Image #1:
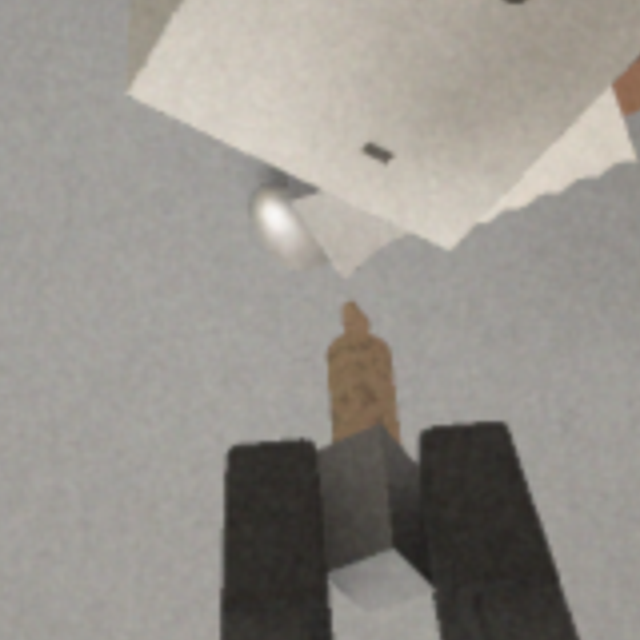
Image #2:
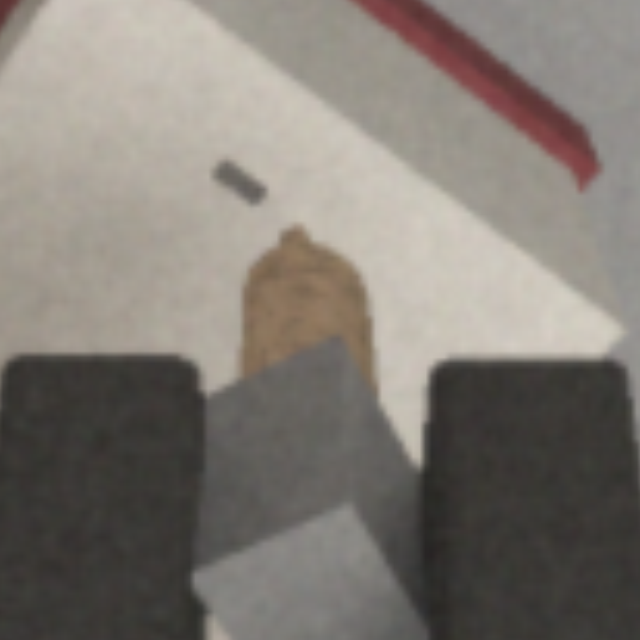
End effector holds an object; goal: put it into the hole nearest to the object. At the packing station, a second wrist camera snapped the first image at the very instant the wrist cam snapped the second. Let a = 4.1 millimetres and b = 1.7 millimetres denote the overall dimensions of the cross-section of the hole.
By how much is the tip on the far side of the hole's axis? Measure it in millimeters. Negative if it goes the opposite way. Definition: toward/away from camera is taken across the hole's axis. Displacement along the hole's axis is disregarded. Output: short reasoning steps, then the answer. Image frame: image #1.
Image #1: tip at (355,311), hole at (377,153)
Image #2: tip at (305,252), hole at (240,182)
Let g be the gap along the axis, d the offset away from image #1's camera, and s the offset to the right in image #1
s ≈ -5.1 mm
In image #1 it looks 17.4 mm out along the axis: 0.63 g + 0.78 d + 0.02 s = 17.4
In image #2 it looks 3.8 mm out along the axis: 0.35 g - 0.92 d + 0.16 s = 3.8
Solving: g = 23.1 mm, d = 3.8 mm
So: 3.8
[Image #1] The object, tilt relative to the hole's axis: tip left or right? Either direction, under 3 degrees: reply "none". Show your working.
Tip at (355,311)
30 mm back along its center line: (373,513)
If it were straight, that would be at (377,518)
The difference has a component of 3.7 px left
At about 9.58 px/mm, that's 3.7 / 9.58 = 0.4 mm
Its rear end leans asin(0.4 / 30) = 1° that way, so its tip points right
So: none
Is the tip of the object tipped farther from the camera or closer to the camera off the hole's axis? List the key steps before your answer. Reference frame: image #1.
If it were straight, the object would be seen about 46° from end-on
It's seen about 44° from end-on
Its rear end leans 46 - 44 = 2° closer to the camera, so its tip points farther from the camera
So: farther
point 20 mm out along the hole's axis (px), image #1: (393,263)
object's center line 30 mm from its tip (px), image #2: (312,511)
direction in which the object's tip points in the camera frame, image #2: [-0.01, -0.55, 0.84]
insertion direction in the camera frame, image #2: [0.00, -0.53, 0.85]
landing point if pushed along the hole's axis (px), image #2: (305,129)
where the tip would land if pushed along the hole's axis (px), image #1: (340,183)
